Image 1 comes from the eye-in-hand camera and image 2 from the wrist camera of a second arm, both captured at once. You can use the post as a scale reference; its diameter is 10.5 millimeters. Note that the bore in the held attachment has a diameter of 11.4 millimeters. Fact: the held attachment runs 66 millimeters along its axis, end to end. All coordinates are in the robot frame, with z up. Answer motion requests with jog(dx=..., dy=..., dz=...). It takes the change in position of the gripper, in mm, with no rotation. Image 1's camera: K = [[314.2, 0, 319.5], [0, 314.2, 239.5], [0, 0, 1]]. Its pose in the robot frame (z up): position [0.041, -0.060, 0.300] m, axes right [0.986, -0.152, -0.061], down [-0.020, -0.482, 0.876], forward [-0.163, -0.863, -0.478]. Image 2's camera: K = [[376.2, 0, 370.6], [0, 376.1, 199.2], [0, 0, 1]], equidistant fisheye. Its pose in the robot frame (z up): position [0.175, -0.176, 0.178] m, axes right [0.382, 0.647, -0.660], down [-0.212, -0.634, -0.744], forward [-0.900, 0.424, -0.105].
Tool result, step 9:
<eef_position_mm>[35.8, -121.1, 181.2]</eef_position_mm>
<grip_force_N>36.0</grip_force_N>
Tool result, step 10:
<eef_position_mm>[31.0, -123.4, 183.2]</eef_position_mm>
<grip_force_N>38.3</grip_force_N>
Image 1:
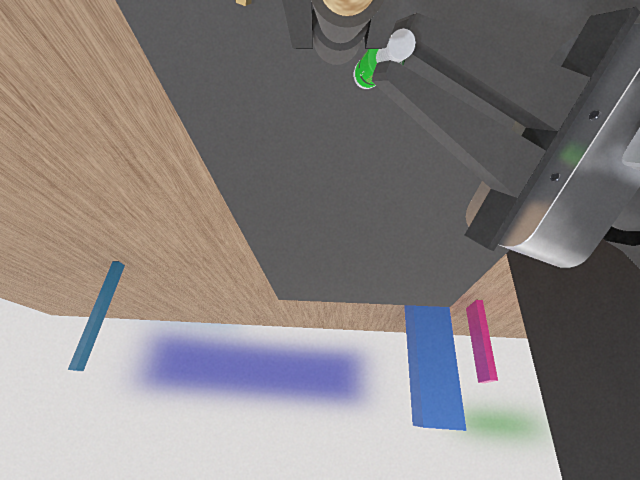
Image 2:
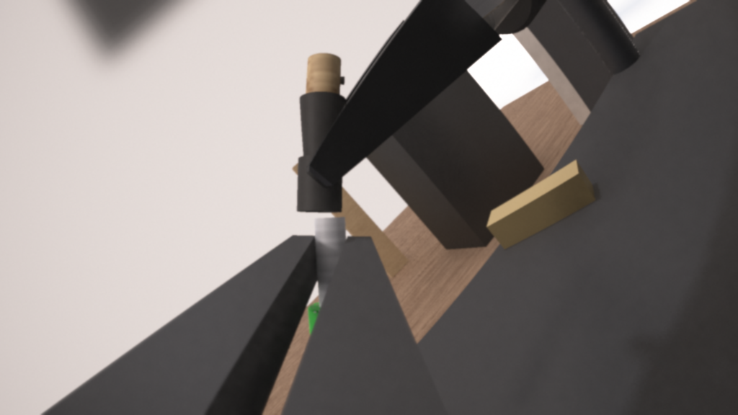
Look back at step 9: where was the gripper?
[35.8, -121.1, 181.2]
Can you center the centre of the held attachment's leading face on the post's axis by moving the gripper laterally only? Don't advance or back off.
jog(dx=25.5, dy=-5.1, dz=-0.6)
